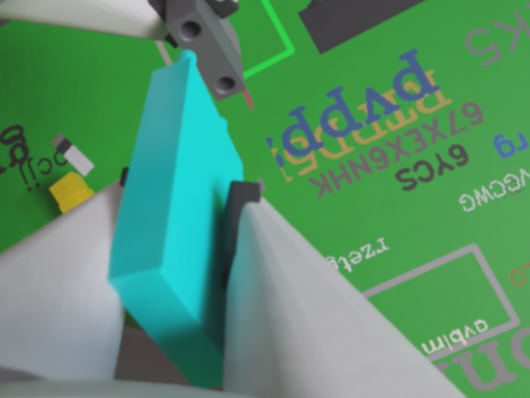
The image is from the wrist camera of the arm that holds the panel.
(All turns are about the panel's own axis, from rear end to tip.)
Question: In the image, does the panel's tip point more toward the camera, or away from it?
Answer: Away

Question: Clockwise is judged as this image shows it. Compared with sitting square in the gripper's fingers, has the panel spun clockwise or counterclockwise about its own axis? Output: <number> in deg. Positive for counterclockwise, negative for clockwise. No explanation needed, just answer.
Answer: 30

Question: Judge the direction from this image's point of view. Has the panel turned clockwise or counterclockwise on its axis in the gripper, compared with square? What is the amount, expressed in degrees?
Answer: 30 deg counterclockwise
